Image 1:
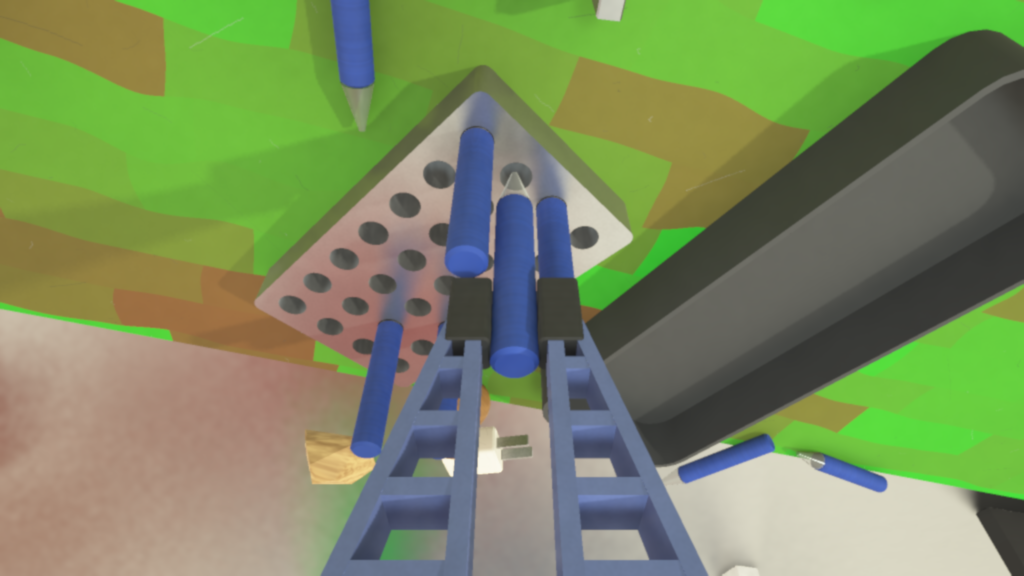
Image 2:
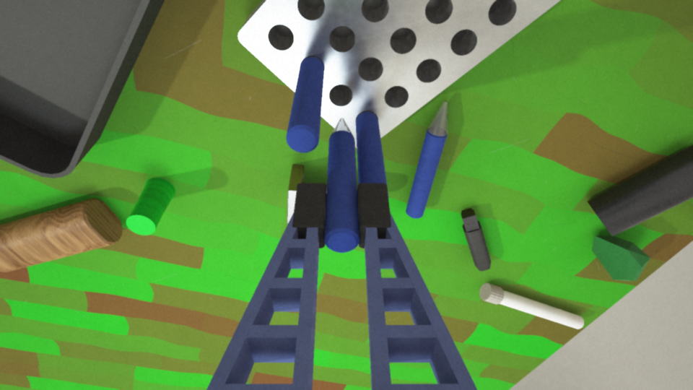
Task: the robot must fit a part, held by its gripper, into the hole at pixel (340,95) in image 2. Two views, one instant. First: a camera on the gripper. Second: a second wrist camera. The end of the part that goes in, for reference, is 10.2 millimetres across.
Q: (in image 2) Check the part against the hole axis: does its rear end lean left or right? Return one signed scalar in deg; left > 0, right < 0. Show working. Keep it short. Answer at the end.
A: Tip at (341,119)
50 mm back along its center line: (341,192)
If it were straight, that would be at (341,192)
The difference has a component of 0.0 px left
At about 2.89 px/mm, that's 0.0 / 2.89 = 0.0 mm
Its rear end leans asin(0.0 / 50) = 0° that way
Answer: 0

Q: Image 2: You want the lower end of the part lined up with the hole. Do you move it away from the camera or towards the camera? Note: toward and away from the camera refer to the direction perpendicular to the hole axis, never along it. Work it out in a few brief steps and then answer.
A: Image 2: tip at (341,119), hole at (340,95)
Image 1: tip at (514,174), hole at (515,176)
Let g be the gap along the axis, d the offset away from image 2's camera, and s the offset to the right in image 2
s ≈ 0.5 mm
In image 2 it looks 10.3 mm out along the axis: 0.44 g + 0.9 d = 10.3
In image 1 it looks -0.6 mm out along the axis: 0.55 g - 0.84 d - 0.01 s = -0.6
Solving: g = 9.4 mm, d = 6.9 mm
Answer: towards

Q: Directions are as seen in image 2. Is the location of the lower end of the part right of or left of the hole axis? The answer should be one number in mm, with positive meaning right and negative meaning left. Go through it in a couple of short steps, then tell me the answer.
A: Tip at (341,119), hole at (340,95)
Gap along the axis ≈ 9.3 mm
Pushed straight in, it lands at (341,109)
Its miss has a component of 1.1 px right
Scale that way ≈ 2.22 px/mm
Offset = 1.1 / 2.22 = 0.5 mm
Answer: +0.5
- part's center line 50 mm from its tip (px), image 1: (514,288)
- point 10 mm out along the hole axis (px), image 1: (516,194)
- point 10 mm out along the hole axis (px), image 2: (340,106)
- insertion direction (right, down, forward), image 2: [0.00, -0.64, 0.77]
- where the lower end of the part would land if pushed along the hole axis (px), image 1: (514,158)
